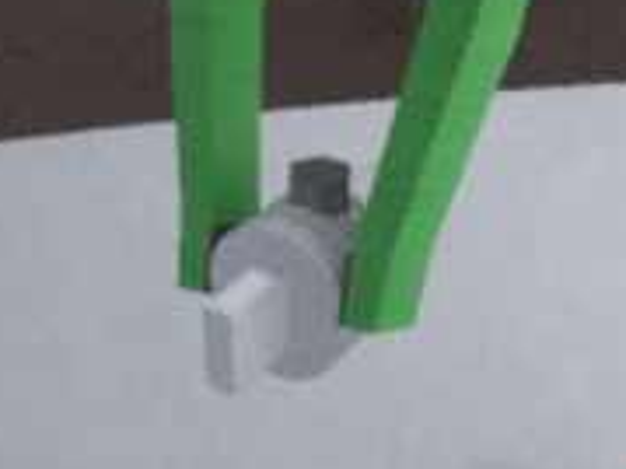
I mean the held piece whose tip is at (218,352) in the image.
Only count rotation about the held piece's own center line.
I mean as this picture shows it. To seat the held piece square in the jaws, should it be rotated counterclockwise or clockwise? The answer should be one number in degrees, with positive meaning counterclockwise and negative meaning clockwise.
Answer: 7
